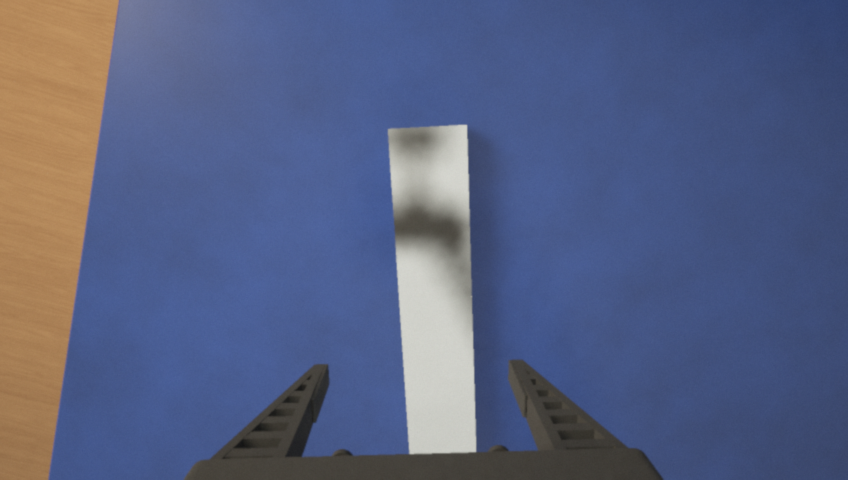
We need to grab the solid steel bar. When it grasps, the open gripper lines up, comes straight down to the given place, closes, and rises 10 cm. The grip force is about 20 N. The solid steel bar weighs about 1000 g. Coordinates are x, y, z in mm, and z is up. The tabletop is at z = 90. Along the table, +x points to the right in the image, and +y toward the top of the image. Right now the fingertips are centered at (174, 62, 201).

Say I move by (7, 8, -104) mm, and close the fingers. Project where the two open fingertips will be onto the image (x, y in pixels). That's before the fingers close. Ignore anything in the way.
(373, 269) and (483, 267)

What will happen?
It swings in the fingers, since they grip too far from its center of mass.
